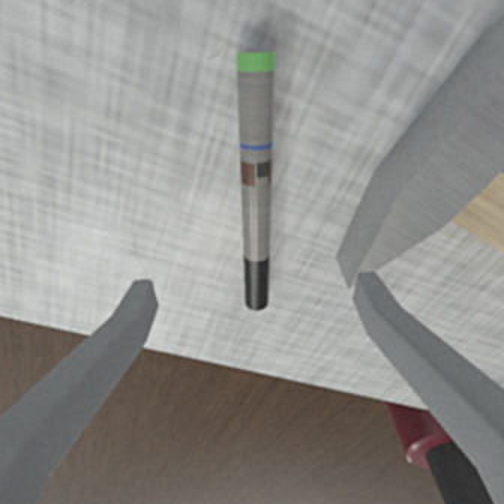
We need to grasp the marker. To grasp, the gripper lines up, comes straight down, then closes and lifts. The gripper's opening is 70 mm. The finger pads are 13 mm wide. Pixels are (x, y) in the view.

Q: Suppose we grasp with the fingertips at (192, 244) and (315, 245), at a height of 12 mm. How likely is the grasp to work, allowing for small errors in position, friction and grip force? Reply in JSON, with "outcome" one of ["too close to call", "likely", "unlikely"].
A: {"outcome": "too close to call"}
